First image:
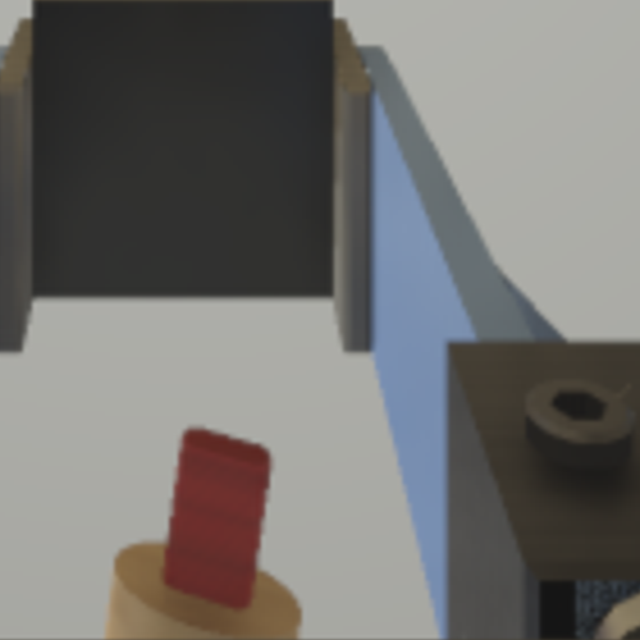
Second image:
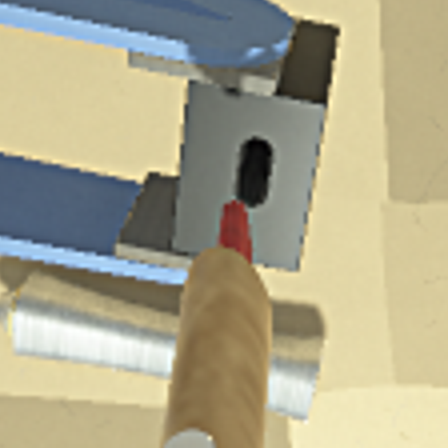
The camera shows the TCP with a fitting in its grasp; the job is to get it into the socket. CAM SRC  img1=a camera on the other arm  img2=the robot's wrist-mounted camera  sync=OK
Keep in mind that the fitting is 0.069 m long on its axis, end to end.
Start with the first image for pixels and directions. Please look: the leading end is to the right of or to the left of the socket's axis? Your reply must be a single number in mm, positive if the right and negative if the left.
2.7
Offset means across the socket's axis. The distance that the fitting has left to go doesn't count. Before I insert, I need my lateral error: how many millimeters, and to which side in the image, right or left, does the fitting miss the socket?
2.7 mm, right
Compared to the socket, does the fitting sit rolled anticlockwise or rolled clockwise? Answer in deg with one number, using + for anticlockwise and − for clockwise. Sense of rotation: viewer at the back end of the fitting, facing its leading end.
13.5
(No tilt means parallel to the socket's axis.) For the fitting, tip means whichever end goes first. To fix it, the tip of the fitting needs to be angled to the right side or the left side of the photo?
It needs to be angled to the left side.
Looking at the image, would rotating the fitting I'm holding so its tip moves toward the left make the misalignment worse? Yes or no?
No
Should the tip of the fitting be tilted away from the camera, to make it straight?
Yes
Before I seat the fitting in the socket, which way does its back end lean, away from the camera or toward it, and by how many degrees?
Away from the camera, by 3.8 degrees.
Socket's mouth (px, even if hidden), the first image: (197, 242)
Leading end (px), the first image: (226, 445)
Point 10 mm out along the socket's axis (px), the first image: (197, 347)
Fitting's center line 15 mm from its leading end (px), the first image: (206, 591)
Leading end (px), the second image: (238, 229)
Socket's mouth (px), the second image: (253, 172)
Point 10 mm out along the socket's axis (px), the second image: (244, 210)
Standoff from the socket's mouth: 19.4 mm
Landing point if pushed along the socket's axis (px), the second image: (256, 154)
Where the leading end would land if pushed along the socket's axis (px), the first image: (227, 242)
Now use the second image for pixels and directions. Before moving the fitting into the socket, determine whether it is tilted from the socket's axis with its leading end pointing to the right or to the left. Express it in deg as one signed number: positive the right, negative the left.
-4.5
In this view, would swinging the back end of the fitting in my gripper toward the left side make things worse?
No
